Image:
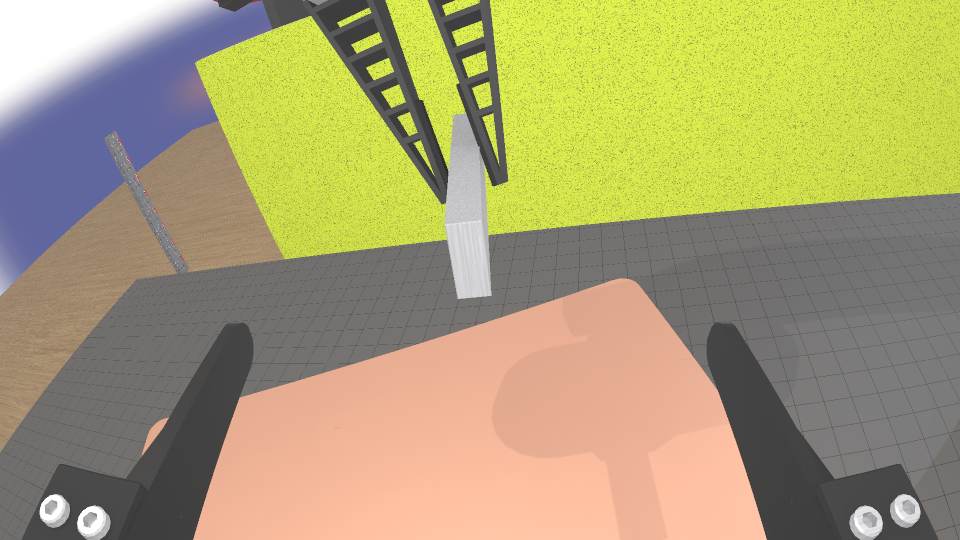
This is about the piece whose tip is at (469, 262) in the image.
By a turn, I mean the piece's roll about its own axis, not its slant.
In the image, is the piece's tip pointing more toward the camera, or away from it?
toward
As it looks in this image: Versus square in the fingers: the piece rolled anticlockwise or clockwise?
clockwise
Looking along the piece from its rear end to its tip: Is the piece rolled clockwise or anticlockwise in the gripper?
anticlockwise
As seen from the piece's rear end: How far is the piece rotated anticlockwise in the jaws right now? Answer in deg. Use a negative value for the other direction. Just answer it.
14.8
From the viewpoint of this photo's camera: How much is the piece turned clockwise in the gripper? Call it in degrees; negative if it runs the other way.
14.8
